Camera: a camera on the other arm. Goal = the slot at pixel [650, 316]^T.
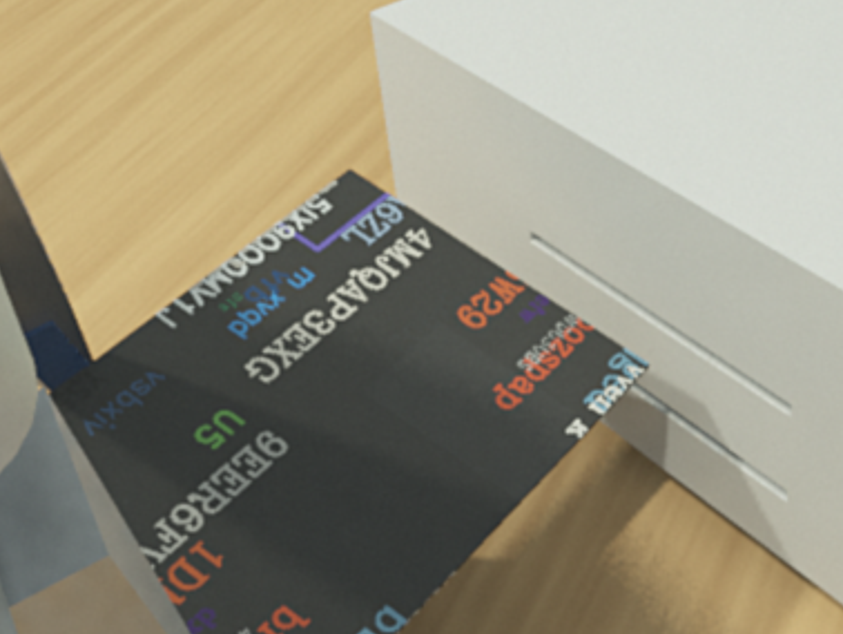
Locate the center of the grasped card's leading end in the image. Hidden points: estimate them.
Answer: x=495, y=264

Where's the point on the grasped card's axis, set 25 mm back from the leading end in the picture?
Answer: x=382, y=364

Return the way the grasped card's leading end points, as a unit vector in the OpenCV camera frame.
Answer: [0.56, -0.56, 0.61]

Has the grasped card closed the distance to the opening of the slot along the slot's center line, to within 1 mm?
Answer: No

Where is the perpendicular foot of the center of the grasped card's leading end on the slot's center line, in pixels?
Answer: x=583, y=354

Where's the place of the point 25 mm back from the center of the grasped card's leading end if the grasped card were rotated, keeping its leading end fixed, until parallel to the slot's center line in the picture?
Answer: x=347, y=338

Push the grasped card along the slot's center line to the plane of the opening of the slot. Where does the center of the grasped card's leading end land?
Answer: x=562, y=230

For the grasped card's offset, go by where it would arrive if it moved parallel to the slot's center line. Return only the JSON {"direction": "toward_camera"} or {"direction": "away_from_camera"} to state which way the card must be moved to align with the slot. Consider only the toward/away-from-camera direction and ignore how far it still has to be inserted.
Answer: {"direction": "toward_camera"}

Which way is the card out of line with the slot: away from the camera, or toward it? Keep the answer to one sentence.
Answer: It is out of line away from the camera.

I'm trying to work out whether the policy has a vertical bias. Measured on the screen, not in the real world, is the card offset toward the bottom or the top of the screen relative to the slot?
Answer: Top

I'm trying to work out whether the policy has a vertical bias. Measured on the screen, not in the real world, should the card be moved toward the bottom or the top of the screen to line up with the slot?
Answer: Bottom

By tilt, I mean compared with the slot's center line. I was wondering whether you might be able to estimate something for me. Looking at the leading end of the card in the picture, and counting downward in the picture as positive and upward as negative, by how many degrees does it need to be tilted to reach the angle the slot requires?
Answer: +12°

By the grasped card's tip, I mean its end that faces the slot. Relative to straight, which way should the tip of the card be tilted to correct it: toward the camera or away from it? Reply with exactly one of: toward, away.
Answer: toward

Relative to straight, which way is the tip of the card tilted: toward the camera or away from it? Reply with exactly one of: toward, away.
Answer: away

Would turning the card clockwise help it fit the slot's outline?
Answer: No.

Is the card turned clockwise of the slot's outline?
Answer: Yes.
